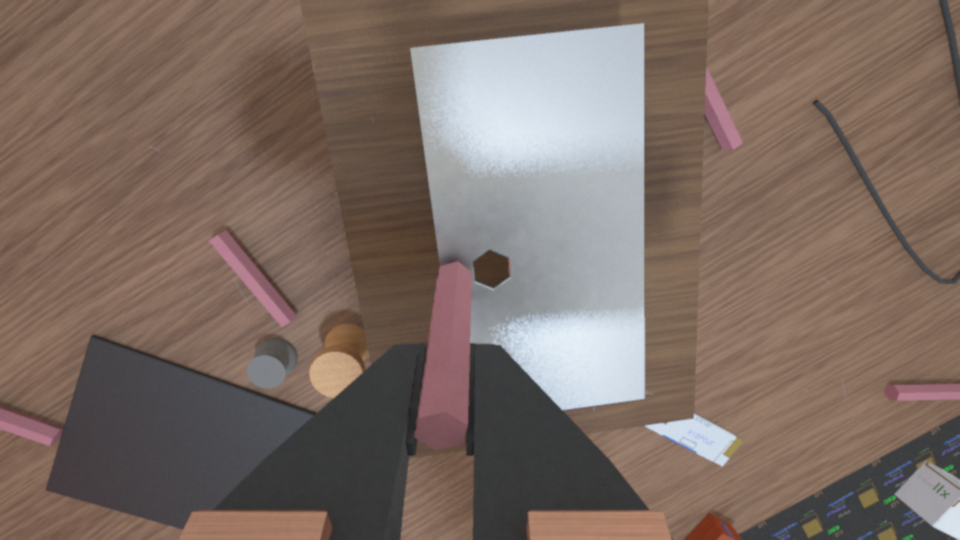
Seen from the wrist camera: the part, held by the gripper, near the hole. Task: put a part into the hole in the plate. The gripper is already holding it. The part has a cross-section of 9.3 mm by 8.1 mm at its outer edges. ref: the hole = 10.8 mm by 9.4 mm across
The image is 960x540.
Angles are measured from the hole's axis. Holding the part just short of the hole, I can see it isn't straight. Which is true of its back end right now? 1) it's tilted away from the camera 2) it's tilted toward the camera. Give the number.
1

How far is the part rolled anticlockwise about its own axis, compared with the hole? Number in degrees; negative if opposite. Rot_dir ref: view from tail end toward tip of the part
-19

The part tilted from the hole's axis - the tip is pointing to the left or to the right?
Right
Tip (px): [454, 277]
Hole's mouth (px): [491, 269]
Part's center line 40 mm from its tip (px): [444, 393]
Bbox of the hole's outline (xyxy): [473, 251, 510, 288]
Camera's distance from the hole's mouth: 12.9 cm
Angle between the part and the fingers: 5 deg
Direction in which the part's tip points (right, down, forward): [0.00, -0.51, 0.86]
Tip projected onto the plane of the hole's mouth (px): [453, 270]
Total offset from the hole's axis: 9.9 mm
